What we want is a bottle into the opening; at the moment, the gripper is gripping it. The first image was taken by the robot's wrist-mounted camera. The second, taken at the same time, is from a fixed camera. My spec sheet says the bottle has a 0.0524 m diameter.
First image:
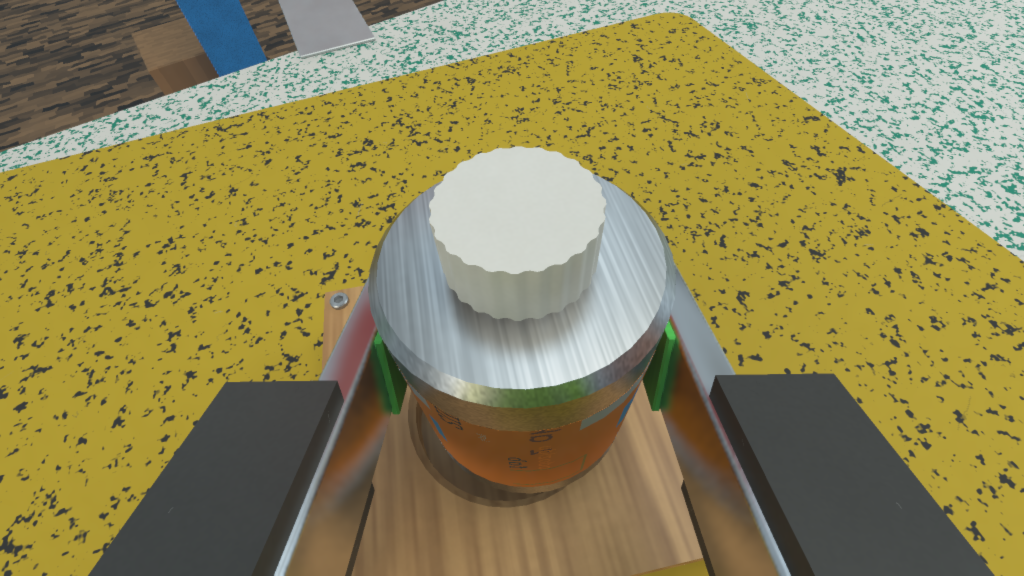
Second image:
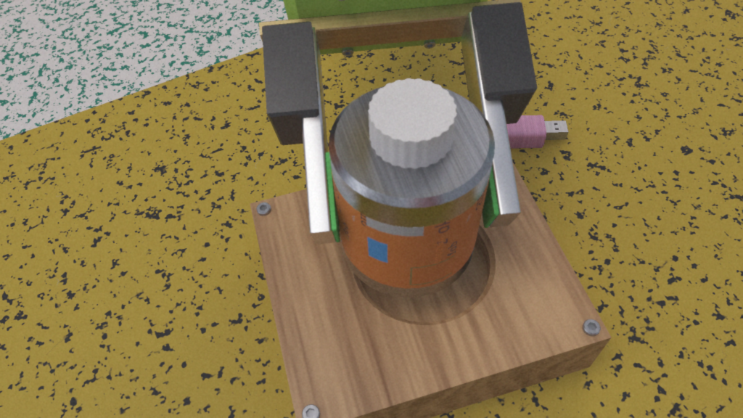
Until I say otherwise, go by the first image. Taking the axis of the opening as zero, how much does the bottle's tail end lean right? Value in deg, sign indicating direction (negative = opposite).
-1
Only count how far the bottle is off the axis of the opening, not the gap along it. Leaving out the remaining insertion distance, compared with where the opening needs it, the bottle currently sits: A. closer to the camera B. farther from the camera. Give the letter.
A
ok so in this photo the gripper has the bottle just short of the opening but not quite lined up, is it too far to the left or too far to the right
too far to the right
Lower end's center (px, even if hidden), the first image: (526, 394)
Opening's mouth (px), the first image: (505, 401)
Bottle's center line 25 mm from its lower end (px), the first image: (524, 352)
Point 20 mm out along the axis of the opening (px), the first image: (502, 373)
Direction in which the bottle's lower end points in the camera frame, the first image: [0.05, 0.57, 0.82]
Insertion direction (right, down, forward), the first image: [0.03, 0.58, 0.82]
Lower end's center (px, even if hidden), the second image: (407, 240)
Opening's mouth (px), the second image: (423, 258)
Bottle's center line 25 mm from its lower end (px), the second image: (408, 203)
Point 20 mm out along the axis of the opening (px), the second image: (424, 232)
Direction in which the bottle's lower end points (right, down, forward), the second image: [0.03, 0.58, 0.82]
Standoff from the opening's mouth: 11.4 mm
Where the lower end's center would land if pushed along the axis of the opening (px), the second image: (407, 254)
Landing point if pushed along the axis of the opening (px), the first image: (526, 408)
